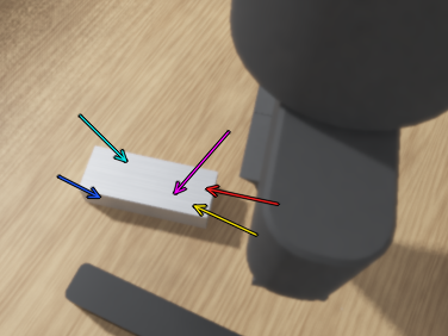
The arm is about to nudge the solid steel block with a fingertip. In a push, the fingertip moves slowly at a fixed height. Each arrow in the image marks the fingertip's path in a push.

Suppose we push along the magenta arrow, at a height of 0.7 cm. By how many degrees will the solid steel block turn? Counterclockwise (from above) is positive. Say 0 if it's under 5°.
-15
